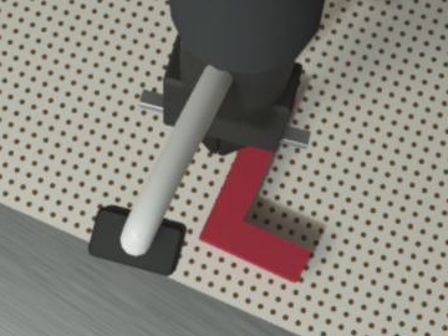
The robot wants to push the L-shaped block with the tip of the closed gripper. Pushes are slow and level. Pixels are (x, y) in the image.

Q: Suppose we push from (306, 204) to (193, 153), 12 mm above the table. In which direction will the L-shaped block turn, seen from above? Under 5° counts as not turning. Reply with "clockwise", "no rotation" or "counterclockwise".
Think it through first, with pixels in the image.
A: In the image, it goes mostly left.
The center of mass is at (254, 194).
The push's line passes above the center of mass.
Pushing left, above the center of mass, turns it counterclockwise.
Answer: counterclockwise
